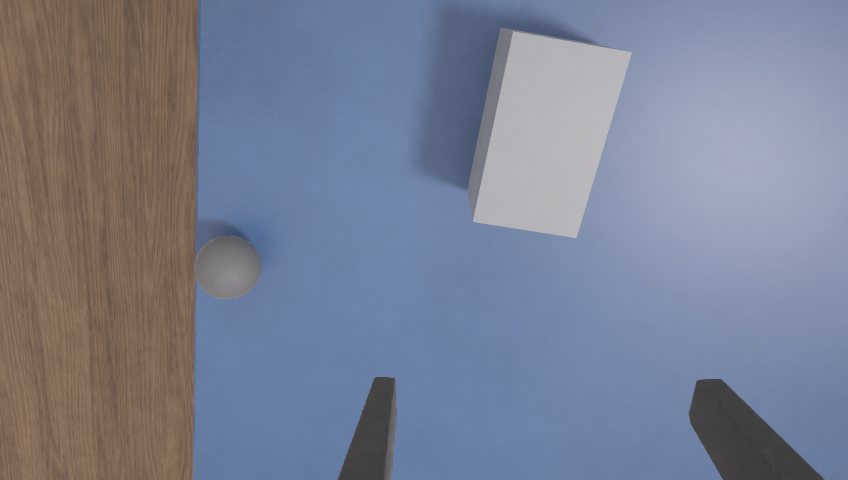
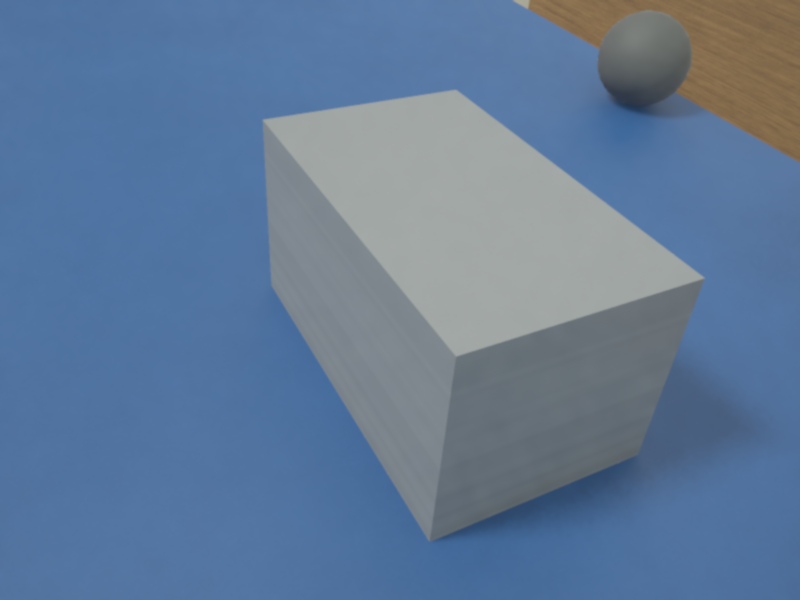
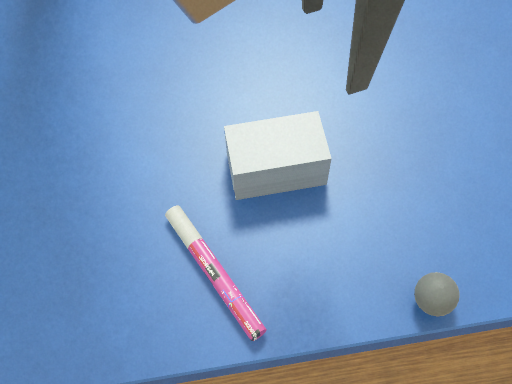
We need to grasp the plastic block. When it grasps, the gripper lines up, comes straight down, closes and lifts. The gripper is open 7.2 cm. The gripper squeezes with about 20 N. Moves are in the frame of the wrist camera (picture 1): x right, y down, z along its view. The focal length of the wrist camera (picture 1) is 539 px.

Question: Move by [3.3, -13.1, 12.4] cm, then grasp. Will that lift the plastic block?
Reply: Yes.
